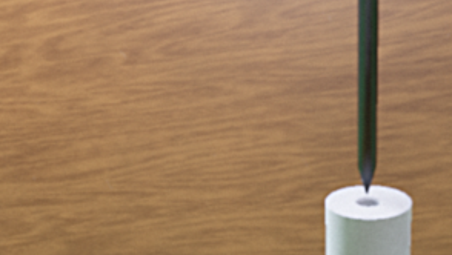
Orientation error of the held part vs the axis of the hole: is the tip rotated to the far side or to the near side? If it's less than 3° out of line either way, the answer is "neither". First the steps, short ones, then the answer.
If it were straight, the held part would be seen about 68° from end-on
It's seen about 68° from end-on
Its rear end leans 68 - 68 = 0°
Answer: neither
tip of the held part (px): (366, 193)
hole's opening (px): (368, 201)
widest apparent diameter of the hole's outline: 22 px
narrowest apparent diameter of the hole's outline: 9 px
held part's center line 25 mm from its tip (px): (367, 31)

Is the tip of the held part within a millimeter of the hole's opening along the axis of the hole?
yes
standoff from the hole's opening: 0.3 mm
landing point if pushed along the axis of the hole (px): (366, 195)
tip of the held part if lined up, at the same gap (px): (368, 199)
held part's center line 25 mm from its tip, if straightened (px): (367, 31)
